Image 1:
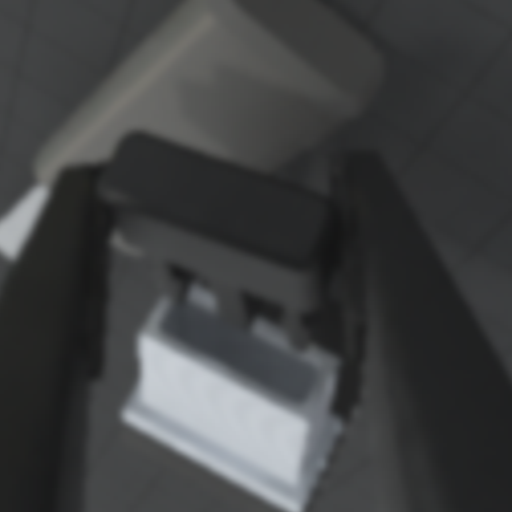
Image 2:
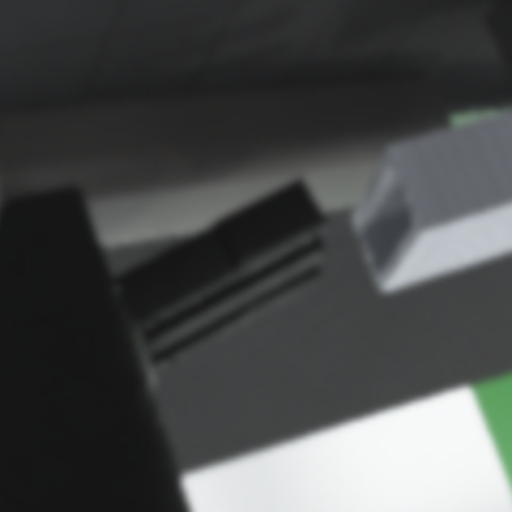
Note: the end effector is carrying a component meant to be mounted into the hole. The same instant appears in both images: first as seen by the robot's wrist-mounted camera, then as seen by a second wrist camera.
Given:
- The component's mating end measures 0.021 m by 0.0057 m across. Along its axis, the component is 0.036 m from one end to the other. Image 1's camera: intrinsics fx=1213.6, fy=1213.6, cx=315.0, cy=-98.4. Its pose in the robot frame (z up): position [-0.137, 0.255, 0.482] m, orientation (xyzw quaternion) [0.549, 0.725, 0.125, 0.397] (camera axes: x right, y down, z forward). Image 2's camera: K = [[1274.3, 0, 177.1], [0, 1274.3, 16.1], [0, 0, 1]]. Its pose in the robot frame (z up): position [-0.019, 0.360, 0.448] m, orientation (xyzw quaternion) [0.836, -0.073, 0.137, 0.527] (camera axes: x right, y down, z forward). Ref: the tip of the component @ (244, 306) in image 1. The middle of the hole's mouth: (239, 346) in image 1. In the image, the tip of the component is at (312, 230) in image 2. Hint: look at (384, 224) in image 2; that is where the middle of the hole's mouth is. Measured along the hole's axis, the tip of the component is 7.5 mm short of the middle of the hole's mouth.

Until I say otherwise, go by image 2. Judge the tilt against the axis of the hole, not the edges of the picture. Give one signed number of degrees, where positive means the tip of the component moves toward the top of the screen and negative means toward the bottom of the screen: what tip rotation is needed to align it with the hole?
-11
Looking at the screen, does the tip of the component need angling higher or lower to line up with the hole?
Lower
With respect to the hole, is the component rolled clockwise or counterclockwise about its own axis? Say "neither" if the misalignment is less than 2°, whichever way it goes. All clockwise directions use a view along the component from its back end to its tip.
counterclockwise
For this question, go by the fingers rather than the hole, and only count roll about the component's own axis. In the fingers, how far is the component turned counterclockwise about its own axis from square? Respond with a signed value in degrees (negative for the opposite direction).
-25
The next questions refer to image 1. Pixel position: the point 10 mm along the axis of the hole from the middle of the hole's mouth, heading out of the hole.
(242, 311)
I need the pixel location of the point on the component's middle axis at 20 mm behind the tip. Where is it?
(229, 250)
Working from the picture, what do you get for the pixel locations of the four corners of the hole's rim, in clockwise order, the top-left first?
(179, 288), (325, 363), (303, 408), (154, 329)
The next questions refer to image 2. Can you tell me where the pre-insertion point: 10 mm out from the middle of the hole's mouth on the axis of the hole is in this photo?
(296, 251)
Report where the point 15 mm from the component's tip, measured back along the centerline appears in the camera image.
(189, 297)
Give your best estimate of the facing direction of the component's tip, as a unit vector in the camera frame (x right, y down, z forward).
[0.88, -0.44, 0.18]
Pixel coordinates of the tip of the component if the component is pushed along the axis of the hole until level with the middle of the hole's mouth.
(376, 210)
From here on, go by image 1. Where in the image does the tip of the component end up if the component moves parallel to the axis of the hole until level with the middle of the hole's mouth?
(242, 332)
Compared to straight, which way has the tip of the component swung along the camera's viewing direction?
Away from the camera
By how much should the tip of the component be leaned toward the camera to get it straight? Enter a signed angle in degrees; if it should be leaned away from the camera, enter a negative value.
9°
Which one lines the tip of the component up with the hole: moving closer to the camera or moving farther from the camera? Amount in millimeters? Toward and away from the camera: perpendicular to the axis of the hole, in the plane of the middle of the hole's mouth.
1.9 mm closer
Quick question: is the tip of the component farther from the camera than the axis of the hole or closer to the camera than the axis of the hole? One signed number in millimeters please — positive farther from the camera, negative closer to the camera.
1.9
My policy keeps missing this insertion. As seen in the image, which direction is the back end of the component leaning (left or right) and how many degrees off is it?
Left, 7 degrees
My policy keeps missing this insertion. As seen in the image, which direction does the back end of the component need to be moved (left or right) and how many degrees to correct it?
Right, 7 degrees
